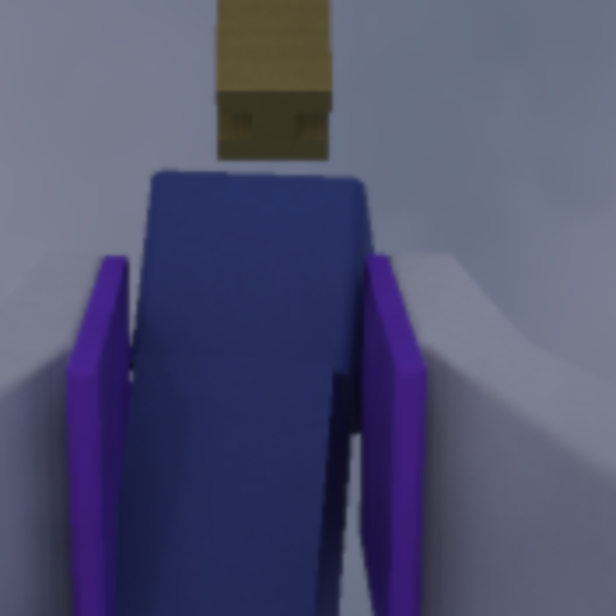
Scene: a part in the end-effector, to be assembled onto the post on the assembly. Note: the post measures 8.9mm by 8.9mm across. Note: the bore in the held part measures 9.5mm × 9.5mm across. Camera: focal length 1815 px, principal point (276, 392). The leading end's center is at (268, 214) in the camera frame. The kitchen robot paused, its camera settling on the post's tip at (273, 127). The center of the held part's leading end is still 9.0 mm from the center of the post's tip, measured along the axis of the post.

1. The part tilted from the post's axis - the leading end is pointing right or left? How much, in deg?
Right, 5.6°

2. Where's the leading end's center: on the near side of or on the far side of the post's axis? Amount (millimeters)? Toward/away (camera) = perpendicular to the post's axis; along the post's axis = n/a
Near side, 1.2 mm

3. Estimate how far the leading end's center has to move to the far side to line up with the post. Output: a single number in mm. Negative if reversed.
+1.2

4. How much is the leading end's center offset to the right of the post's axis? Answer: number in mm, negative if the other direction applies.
-0.5

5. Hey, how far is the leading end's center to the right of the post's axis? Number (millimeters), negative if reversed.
-0.5

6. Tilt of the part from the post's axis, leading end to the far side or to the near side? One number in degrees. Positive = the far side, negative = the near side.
-11.5

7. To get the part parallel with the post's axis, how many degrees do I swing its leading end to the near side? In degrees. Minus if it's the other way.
-11.5

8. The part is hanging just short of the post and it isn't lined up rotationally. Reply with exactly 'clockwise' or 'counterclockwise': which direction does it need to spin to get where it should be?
clockwise

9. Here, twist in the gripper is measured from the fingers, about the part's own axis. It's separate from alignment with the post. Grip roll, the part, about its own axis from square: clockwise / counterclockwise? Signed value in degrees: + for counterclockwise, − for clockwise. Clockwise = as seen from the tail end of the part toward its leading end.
+6.8
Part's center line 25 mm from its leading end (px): (237, 540)
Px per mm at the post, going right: 12.8
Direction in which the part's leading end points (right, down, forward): [0.09, -0.95, 0.29]
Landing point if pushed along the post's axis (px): (266, 117)
